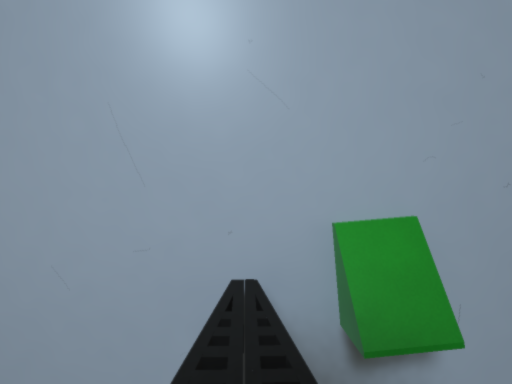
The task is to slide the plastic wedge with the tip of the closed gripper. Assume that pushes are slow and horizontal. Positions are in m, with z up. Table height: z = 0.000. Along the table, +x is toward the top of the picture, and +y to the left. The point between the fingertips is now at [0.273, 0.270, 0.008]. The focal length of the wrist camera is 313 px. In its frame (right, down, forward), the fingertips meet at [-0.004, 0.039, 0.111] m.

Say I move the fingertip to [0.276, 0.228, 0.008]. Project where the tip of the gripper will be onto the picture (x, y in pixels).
[360, 291]

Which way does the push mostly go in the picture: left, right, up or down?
right

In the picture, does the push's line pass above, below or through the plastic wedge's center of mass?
Through it

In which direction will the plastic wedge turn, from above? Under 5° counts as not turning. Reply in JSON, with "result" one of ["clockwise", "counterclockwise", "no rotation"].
{"result": "no rotation"}
